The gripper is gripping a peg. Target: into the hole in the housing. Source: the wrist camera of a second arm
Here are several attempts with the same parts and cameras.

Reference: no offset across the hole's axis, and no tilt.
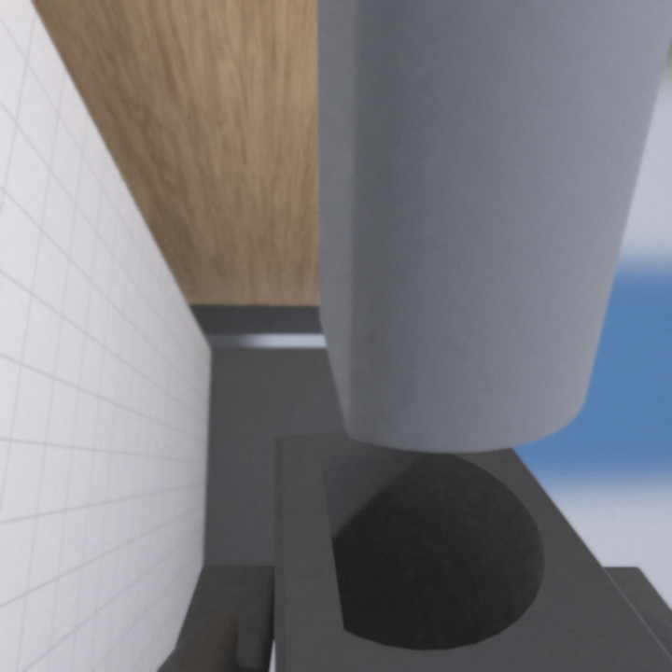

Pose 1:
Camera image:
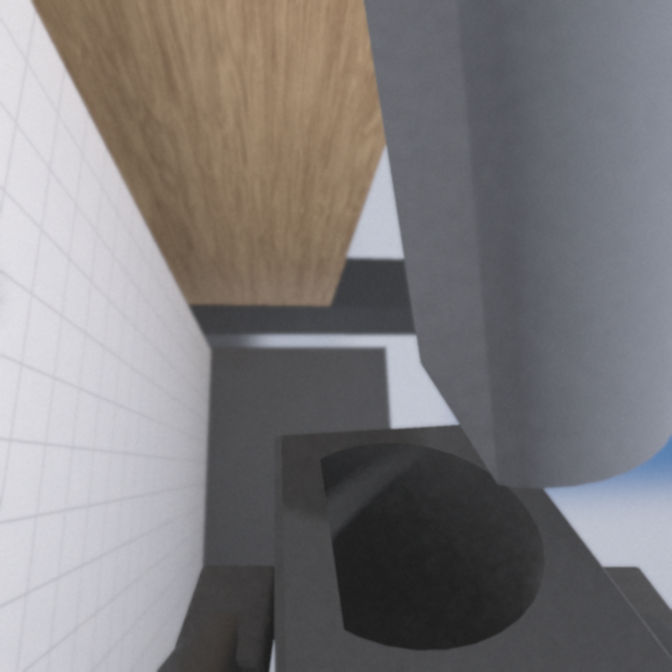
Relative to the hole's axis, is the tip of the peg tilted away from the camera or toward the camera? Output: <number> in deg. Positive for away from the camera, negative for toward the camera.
7

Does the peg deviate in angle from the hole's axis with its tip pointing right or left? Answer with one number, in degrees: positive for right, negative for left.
11

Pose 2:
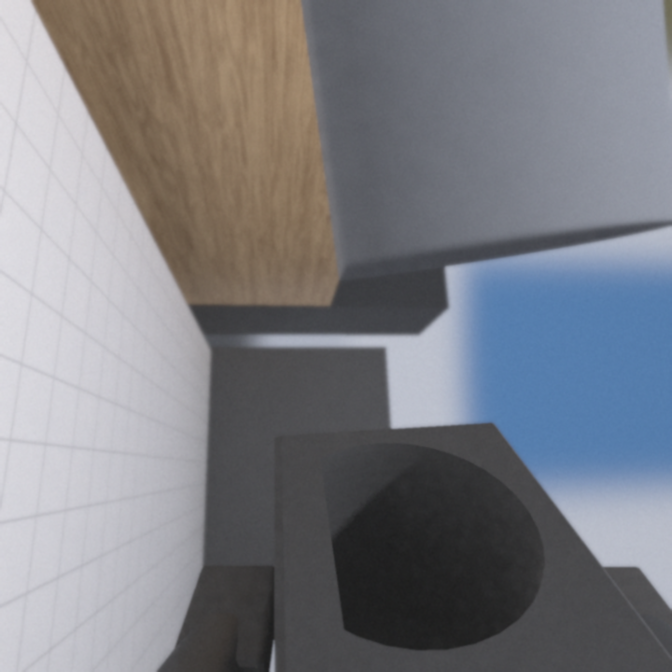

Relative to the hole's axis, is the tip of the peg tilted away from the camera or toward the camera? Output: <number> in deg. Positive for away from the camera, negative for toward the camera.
-16

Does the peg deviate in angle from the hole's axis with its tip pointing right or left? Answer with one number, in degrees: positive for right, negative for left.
12

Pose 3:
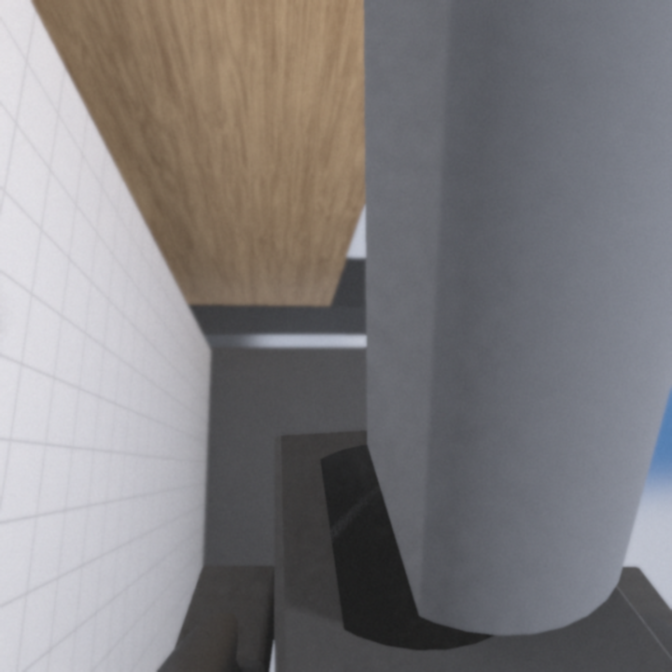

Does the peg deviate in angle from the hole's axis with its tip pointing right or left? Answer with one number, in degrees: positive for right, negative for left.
2

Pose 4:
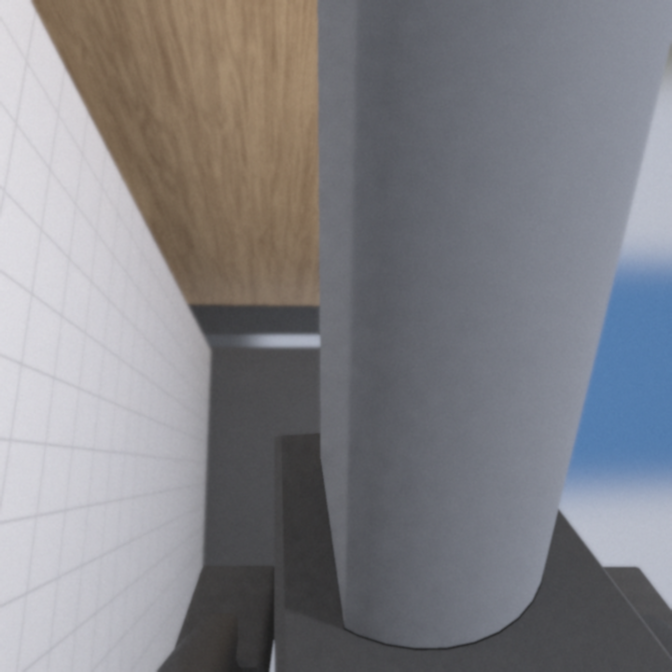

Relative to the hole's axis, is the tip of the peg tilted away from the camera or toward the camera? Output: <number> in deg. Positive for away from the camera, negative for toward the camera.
0

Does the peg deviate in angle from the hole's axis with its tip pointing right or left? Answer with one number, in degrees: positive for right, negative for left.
0

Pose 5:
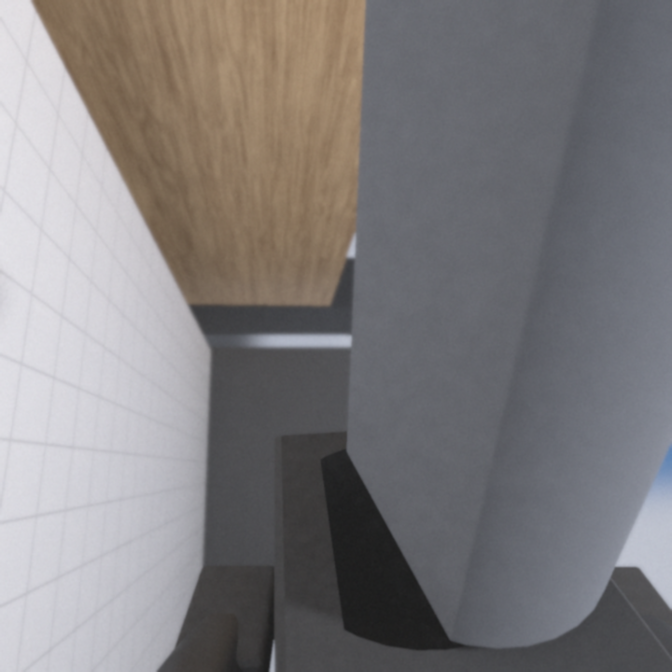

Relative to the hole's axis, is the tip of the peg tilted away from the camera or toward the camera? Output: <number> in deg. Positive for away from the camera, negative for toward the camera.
5

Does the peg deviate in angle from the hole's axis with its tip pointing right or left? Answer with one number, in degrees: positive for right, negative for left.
-2

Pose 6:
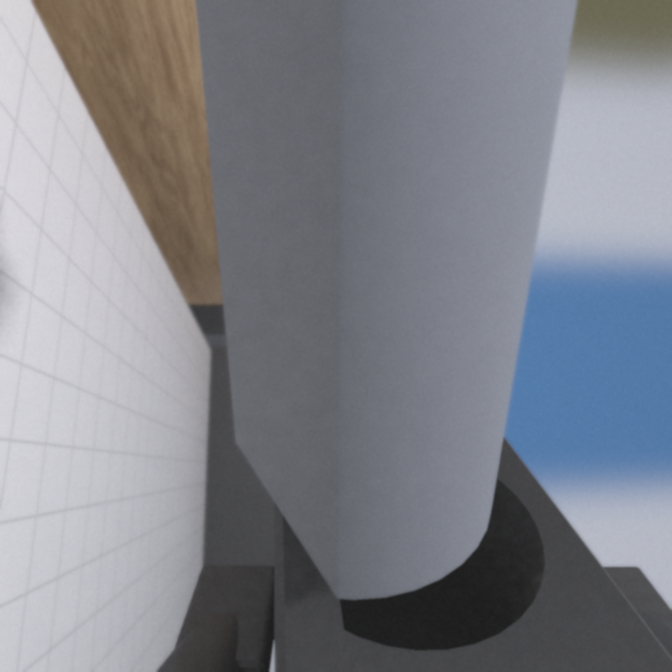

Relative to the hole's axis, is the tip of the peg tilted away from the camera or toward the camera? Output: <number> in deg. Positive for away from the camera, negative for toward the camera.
0

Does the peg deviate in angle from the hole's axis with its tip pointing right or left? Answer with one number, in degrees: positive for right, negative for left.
0

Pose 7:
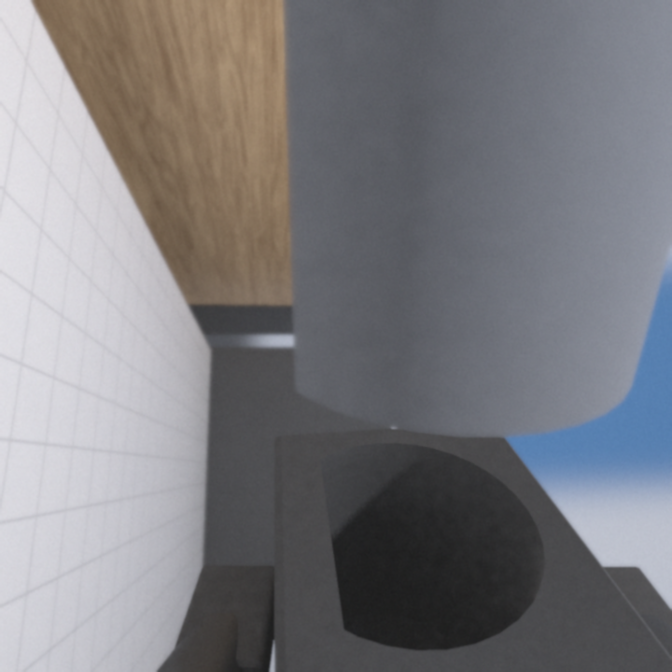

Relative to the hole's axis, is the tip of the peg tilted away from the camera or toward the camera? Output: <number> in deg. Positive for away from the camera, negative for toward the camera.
0

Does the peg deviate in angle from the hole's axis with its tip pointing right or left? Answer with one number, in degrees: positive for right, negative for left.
0
